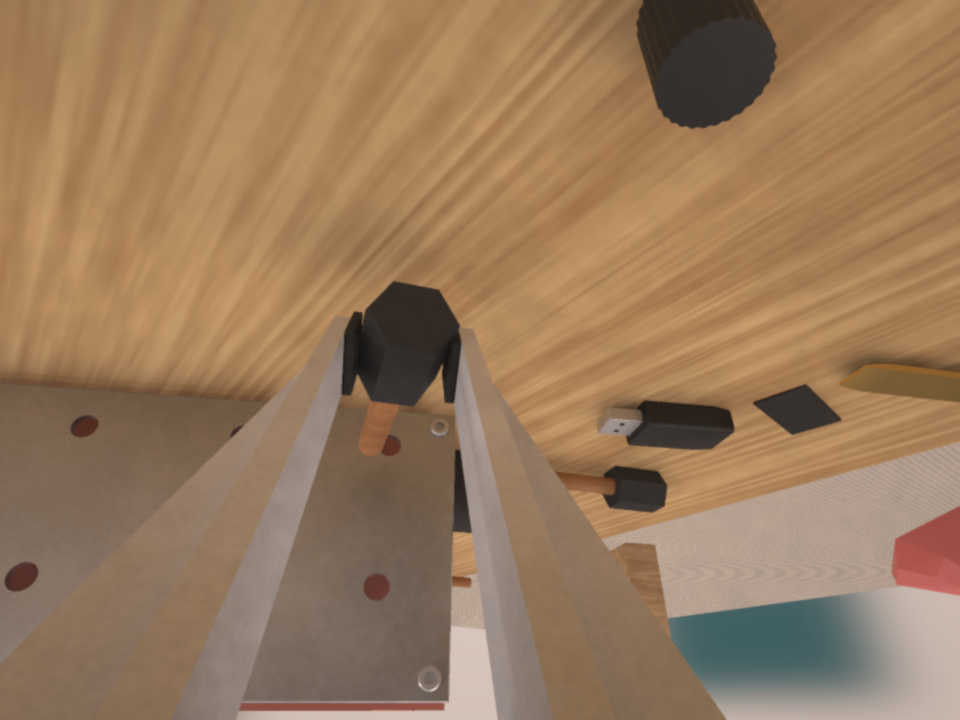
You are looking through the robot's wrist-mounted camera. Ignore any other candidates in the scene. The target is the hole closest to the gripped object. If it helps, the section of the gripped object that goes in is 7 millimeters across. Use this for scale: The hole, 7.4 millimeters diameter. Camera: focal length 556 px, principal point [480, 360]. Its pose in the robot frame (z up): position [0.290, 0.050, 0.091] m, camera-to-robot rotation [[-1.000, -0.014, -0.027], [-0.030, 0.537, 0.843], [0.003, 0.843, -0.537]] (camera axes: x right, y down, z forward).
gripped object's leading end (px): [370, 444]
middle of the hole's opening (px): [389, 445]
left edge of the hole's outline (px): [378, 445]
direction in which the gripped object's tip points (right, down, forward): [-0.29, 0.50, 0.81]
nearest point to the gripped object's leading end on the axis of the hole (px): [391, 419]
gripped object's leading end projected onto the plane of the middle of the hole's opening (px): [370, 469]
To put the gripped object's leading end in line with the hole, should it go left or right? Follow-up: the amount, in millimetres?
6 mm right
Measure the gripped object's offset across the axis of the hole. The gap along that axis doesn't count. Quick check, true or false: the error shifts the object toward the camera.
True
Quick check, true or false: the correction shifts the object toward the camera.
False
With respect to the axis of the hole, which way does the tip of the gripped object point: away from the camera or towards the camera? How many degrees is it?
1° away
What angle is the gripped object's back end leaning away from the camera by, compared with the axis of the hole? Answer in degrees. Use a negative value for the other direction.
-1
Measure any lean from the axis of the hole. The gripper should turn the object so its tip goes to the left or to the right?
So the tip goes to the right.
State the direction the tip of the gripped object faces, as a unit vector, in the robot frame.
[0.26, 0.97, -0.01]
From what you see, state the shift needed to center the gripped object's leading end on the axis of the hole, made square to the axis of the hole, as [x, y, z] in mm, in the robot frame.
[-5.1, 0.7, -8.4]
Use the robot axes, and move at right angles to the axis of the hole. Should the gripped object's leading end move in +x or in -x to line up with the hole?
-x
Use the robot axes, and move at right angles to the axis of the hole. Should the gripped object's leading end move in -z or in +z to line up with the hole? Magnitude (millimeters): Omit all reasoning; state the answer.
8 mm -z
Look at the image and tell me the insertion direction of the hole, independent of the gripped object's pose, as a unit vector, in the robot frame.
[0.13, 0.99, 0.00]
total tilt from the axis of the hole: 7°
